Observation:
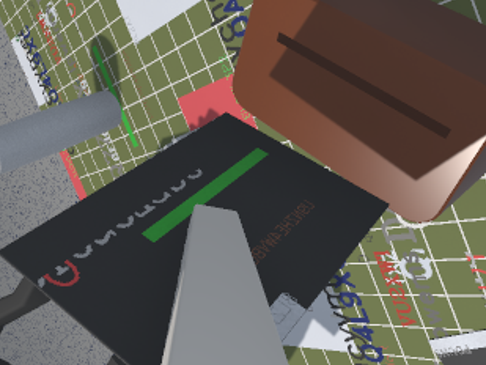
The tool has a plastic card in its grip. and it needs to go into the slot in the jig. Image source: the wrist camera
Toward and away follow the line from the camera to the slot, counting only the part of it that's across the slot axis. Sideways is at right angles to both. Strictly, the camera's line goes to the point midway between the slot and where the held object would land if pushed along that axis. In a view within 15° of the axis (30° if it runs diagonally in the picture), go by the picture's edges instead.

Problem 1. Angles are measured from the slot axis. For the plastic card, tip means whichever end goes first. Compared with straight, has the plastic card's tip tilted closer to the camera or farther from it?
Farther from the camera.
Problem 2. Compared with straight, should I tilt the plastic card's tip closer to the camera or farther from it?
Closer to the camera.
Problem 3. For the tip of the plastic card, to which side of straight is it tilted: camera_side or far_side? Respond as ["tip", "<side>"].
["tip", "far_side"]
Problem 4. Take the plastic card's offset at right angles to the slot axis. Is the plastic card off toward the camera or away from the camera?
away from the camera
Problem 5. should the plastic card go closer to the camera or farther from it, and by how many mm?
closer to the camera, 18 mm
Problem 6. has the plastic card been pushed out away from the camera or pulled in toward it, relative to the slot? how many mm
pushed out away from the camera, 18 mm
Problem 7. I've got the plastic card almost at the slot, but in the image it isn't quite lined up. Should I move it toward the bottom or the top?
top
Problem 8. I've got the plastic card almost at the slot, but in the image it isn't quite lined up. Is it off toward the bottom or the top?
bottom
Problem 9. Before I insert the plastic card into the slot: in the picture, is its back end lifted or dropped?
Dropped
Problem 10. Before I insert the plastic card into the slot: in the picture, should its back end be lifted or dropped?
Lifted
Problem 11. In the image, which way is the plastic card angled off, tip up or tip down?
Tip up
